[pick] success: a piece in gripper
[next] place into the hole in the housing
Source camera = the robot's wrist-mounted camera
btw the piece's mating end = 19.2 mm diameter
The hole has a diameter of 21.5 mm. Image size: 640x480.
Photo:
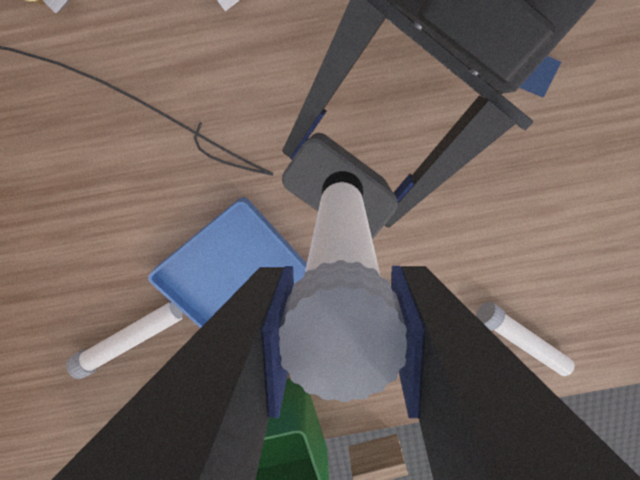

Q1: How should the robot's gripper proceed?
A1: It's lined up and straight, so guide it straight in.
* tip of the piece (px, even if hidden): [341, 203]
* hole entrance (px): [342, 191]
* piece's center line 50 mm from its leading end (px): [341, 236]
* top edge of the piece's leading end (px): [341, 184]
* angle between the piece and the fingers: 0°
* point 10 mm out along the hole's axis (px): [342, 195]
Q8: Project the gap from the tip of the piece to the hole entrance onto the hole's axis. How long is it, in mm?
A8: Unclear from nearly end-on: roughly 10 to 32 mm. A side view would help.
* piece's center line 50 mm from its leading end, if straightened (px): [342, 236]
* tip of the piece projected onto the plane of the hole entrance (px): [341, 192]
